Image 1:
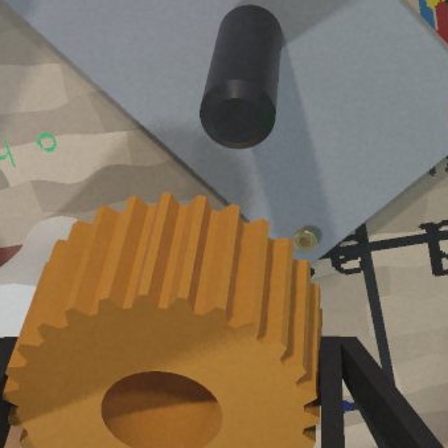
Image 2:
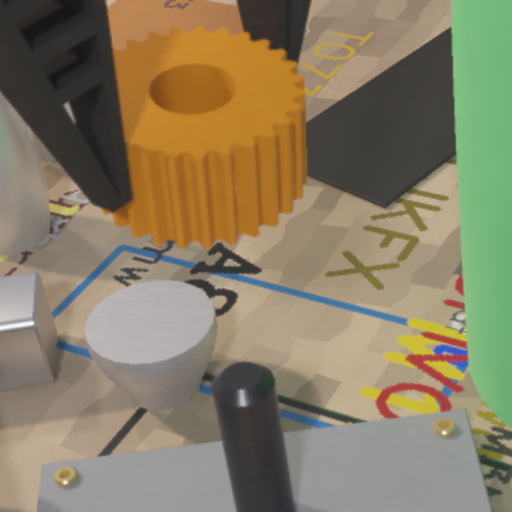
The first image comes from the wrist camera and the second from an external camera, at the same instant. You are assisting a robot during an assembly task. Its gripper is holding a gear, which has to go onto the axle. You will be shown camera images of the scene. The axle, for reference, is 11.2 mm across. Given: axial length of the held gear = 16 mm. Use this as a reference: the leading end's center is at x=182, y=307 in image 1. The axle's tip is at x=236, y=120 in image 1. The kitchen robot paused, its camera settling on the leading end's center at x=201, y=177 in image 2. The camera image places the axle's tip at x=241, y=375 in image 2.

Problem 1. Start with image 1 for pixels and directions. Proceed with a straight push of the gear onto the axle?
Not yet. Swing the gear's back end 7° towards the camera, pivoting on its leading end. Move the gear 2.6 mm right and 3.2 mm towards the camera. Then push it straight on.
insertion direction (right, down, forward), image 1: [0.00, -0.46, 0.89]
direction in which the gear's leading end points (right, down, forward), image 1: [0.02, -0.57, 0.82]
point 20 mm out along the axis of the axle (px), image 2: x=225, y=285
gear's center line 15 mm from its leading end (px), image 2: x=193, y=92
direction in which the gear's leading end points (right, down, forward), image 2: [-0.02, 0.68, 0.73]
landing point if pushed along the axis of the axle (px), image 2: x=240, y=391
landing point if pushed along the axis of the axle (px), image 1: x=215, y=136
